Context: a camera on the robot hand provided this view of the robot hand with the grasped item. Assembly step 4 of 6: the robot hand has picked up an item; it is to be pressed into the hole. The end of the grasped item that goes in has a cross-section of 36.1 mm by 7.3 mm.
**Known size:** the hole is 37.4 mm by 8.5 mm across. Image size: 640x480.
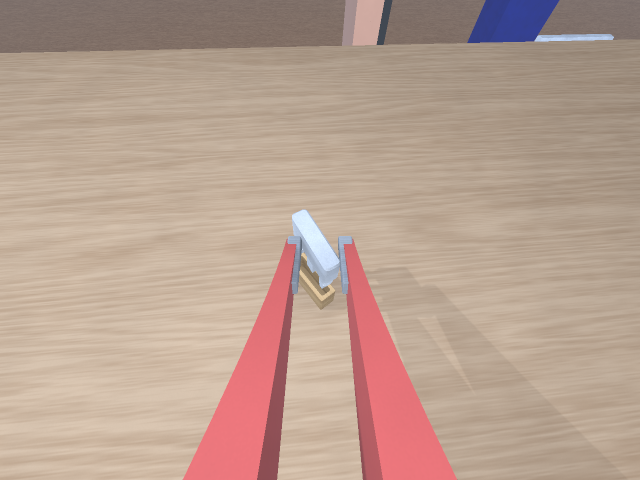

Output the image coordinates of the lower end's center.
(314, 266)

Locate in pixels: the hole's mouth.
(311, 275)

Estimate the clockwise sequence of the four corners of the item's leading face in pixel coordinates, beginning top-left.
(298, 249), (307, 245), (331, 283), (321, 288)

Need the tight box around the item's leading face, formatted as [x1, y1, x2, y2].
[298, 245, 331, 288]

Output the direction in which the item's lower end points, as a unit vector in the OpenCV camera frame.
[-0.03, 0.46, 0.89]

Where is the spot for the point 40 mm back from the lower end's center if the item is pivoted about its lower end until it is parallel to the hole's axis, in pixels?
(314, 236)

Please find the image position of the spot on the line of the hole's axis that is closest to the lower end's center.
(311, 258)

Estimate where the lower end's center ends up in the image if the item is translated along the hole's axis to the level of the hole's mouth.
(314, 281)

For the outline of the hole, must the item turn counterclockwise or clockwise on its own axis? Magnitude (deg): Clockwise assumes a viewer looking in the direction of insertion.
Counterclockwise, 8°

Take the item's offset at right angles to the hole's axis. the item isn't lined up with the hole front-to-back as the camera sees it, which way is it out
forward, toward the camera

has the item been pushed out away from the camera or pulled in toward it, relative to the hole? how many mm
pulled in toward the camera, 5.7 mm

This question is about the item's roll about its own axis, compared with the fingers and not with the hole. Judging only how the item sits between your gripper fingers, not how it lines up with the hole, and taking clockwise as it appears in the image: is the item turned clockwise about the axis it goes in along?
No

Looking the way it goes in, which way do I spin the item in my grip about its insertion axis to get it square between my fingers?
Clockwise

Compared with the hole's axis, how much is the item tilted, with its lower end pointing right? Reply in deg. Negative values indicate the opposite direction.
-1

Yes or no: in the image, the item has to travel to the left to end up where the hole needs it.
Yes

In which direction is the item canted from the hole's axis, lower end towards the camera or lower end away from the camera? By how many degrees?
Away, 3°

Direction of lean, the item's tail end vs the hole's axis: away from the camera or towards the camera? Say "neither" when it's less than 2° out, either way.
Towards
